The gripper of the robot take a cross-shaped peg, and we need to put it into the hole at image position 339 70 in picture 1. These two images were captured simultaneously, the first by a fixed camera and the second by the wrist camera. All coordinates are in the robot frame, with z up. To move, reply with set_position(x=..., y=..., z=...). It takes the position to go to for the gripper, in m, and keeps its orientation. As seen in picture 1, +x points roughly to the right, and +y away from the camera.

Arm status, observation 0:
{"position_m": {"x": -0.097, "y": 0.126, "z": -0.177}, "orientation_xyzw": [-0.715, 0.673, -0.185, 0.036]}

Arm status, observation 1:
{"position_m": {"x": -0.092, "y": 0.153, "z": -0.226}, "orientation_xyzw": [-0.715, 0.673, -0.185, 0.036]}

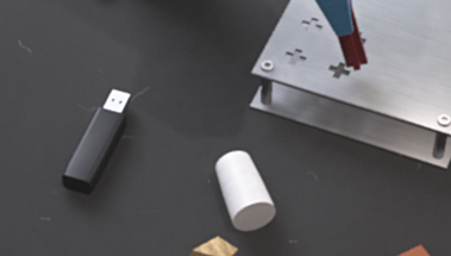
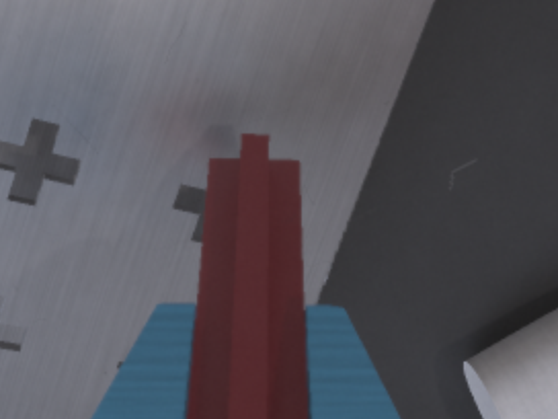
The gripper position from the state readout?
{"x": -0.092, "y": 0.153, "z": -0.226}

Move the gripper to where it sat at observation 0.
set_position(x=-0.097, y=0.126, z=-0.177)

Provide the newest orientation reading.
[-0.715, 0.673, -0.185, 0.036]

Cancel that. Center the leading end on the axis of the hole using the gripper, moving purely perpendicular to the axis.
set_position(x=-0.099, y=0.155, z=-0.226)
